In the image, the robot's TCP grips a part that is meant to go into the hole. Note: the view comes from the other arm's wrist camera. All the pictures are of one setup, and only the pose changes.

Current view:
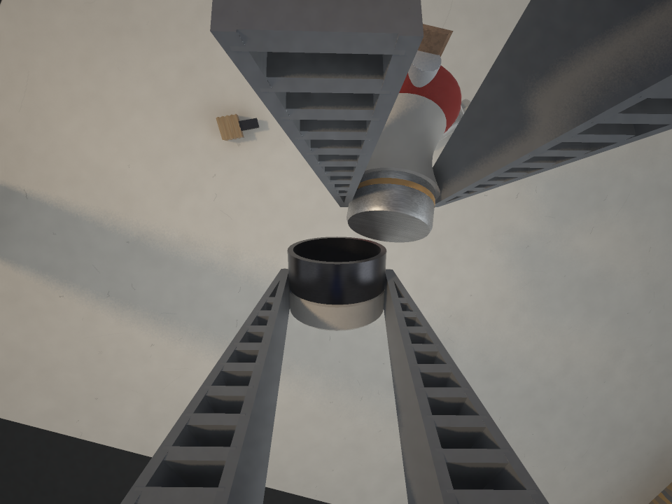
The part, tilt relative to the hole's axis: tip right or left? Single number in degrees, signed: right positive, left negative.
-7.1
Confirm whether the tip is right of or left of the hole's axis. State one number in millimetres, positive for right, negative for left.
17
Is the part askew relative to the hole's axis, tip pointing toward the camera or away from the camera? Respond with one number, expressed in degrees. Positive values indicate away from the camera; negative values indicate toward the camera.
-33.3
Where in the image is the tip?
[387, 228]
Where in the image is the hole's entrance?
[337, 248]
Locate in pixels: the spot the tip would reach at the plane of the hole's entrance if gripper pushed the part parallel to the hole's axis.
[386, 255]
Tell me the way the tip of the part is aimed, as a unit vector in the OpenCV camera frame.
[-0.17, 0.95, -0.27]
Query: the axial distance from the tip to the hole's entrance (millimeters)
9 mm

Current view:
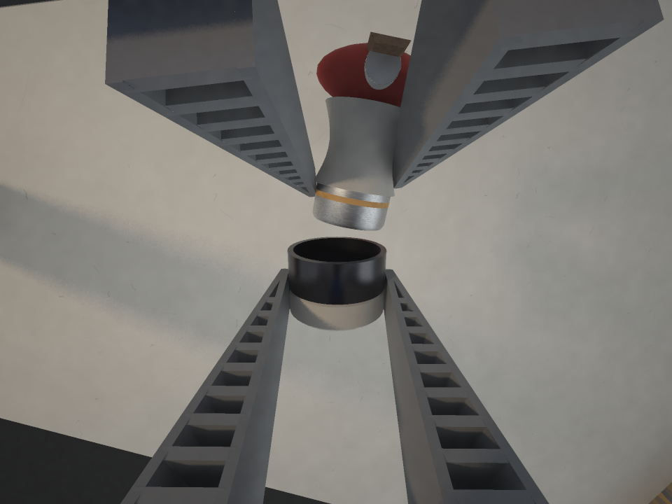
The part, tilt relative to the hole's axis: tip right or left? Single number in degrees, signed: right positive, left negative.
-9.9
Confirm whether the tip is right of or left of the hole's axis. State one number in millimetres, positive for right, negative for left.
4
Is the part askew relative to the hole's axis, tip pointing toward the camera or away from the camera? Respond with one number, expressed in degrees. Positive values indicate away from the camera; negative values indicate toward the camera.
0.3
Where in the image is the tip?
[347, 221]
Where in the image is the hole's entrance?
[337, 248]
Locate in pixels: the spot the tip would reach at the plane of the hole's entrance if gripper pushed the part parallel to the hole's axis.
[347, 242]
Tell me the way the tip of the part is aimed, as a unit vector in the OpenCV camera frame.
[-0.18, 0.94, 0.29]
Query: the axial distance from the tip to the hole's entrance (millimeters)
8 mm

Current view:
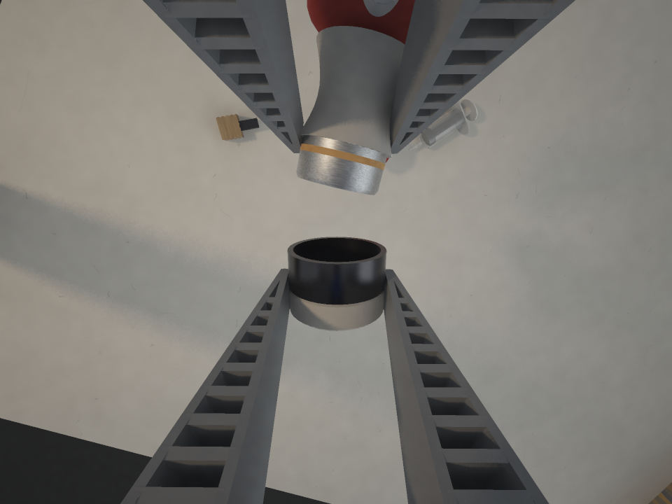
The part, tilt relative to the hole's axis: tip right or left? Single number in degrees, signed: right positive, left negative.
-12.8
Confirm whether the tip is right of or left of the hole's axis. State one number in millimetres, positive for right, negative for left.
0
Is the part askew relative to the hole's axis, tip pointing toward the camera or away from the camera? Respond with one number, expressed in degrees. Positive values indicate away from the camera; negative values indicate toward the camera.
-1.0
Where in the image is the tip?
[336, 185]
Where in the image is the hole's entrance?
[337, 248]
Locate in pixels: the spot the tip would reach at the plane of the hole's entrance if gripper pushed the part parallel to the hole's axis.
[336, 249]
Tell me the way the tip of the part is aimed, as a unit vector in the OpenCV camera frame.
[-0.23, 0.94, 0.26]
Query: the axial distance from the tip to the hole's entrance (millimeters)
23 mm

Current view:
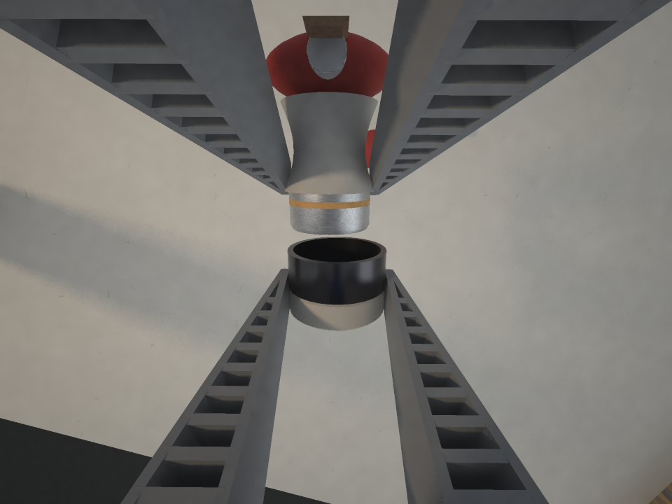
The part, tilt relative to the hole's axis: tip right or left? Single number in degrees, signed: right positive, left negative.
0.1
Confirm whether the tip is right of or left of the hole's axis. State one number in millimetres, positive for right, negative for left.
-3
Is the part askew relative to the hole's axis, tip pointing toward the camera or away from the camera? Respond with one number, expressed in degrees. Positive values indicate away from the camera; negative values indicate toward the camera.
0.0
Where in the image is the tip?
[329, 226]
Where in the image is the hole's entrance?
[337, 248]
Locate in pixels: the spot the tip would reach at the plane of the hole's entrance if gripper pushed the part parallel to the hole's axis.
[329, 248]
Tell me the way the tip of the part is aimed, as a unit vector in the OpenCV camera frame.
[0.00, 0.96, 0.28]
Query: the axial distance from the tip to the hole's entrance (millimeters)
8 mm

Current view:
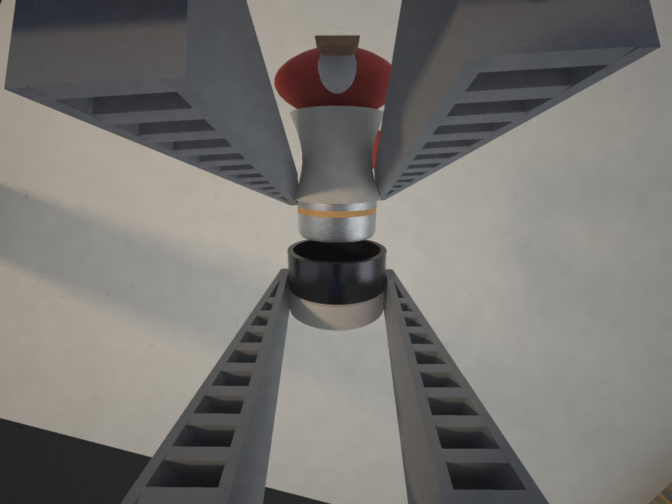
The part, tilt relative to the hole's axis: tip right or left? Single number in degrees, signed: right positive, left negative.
0.2
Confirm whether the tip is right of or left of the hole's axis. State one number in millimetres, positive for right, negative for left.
0
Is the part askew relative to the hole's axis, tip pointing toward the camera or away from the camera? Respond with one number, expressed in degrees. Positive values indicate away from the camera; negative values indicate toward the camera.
0.0
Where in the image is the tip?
[336, 233]
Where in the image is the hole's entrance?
[337, 248]
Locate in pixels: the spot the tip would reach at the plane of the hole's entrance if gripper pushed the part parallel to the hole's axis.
[336, 246]
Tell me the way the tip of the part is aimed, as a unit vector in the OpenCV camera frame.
[0.00, 0.96, 0.28]
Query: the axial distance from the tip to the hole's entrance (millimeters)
5 mm

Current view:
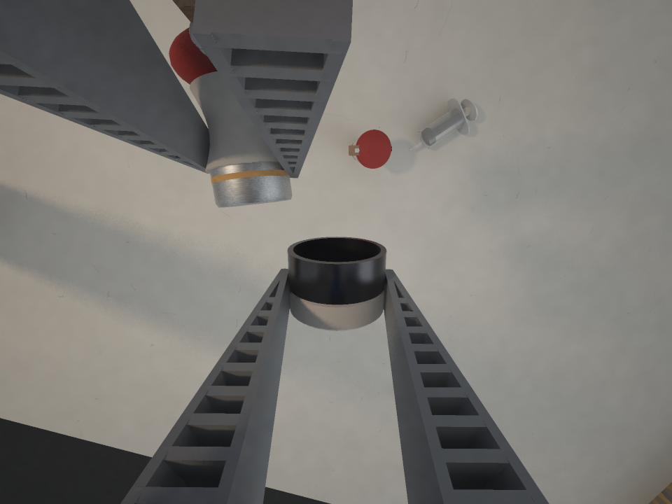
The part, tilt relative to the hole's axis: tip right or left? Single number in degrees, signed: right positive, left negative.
5.9
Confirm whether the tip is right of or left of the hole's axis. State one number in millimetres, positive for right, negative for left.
-29
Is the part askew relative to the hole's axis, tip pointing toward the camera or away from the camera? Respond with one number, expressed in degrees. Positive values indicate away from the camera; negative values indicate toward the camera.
-7.6
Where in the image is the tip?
[255, 203]
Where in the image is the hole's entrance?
[337, 248]
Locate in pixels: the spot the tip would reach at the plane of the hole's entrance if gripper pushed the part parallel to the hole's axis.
[258, 242]
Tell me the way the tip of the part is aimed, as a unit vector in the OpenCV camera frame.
[0.12, 0.98, 0.17]
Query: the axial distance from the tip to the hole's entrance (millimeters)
15 mm

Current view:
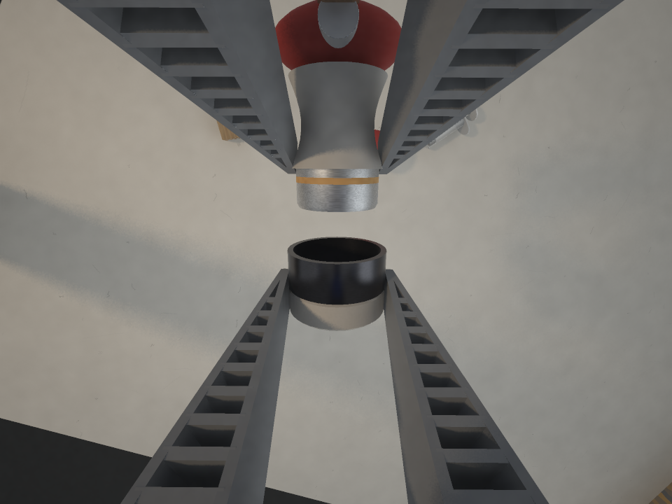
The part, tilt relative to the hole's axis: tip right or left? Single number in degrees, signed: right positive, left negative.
0.0
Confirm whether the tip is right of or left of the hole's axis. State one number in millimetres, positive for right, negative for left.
0
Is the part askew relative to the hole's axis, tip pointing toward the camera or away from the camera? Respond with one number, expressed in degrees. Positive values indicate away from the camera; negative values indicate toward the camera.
0.0
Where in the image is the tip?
[337, 206]
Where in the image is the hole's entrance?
[337, 248]
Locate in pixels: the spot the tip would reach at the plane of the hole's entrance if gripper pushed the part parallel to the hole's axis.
[337, 248]
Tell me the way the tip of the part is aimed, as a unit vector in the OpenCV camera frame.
[0.00, 0.96, 0.28]
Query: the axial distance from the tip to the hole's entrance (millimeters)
15 mm

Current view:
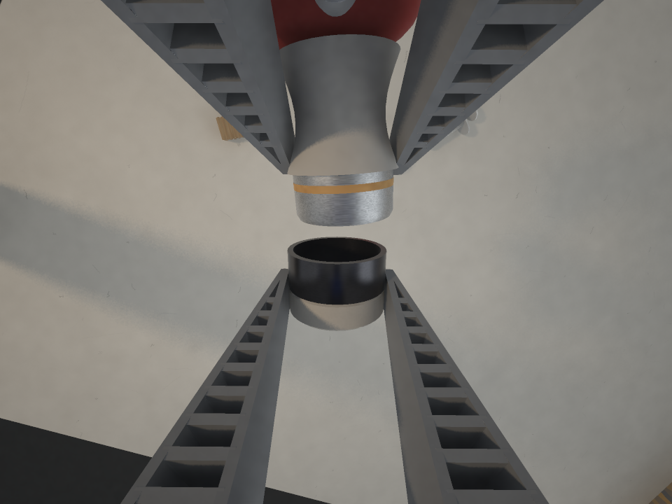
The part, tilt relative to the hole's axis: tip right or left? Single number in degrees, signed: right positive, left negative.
3.4
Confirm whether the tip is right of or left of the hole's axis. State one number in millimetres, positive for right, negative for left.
2
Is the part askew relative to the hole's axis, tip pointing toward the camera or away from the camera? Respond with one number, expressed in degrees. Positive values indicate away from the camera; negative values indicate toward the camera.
3.5
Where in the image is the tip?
[344, 214]
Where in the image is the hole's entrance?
[337, 248]
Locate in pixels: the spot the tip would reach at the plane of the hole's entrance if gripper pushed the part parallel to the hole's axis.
[344, 263]
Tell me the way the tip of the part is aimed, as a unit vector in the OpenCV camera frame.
[0.06, 0.94, 0.34]
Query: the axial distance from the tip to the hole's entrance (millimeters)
15 mm
